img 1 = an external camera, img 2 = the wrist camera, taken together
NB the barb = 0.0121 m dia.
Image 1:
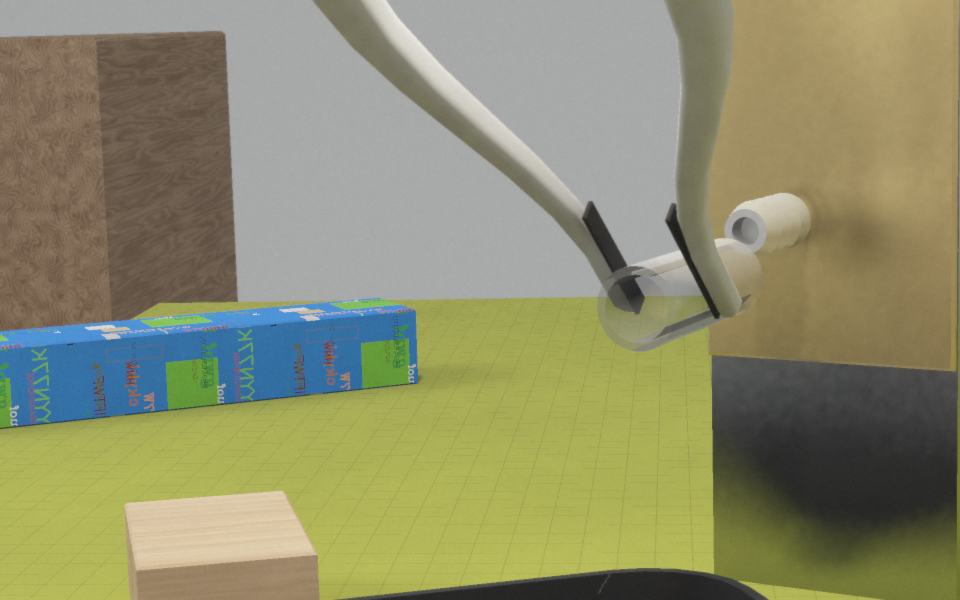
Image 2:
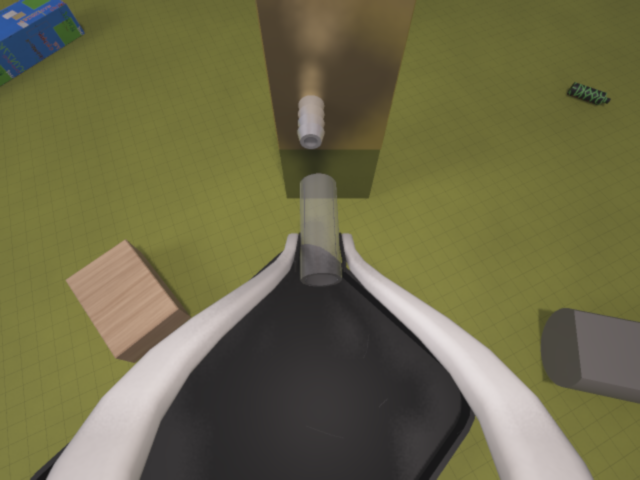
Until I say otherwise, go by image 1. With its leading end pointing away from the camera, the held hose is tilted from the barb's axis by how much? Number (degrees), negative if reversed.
2

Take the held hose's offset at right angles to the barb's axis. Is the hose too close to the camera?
Yes.

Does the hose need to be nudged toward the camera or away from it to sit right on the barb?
Away from it

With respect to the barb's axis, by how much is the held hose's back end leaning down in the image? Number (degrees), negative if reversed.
1

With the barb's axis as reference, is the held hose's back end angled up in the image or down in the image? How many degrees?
1° down
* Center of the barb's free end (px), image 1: (745, 231)
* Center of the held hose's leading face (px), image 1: (726, 276)
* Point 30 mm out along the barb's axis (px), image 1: (685, 248)
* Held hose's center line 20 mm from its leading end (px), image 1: (687, 290)
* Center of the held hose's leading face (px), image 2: (318, 184)
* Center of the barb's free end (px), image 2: (310, 141)
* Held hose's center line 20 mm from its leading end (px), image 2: (319, 224)
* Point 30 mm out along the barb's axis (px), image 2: (309, 199)
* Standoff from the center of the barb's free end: 18 mm
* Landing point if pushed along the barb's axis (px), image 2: (318, 152)
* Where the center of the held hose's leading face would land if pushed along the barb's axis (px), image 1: (759, 266)
